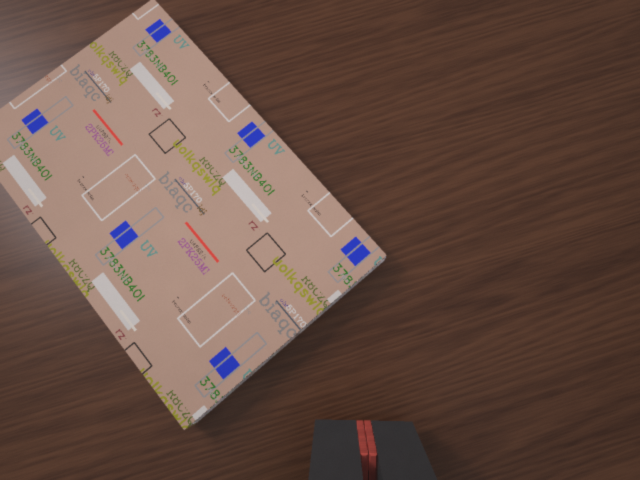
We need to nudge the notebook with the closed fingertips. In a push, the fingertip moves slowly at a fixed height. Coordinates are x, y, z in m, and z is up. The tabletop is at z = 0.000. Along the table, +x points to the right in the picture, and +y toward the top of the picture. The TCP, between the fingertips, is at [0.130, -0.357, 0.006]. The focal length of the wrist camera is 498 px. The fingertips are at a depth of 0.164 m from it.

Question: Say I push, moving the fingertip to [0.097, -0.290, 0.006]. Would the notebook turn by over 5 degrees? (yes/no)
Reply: yes

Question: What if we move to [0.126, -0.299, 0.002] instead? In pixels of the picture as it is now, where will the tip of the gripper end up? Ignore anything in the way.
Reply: [349, 282]

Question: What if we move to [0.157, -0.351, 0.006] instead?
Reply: [444, 438]
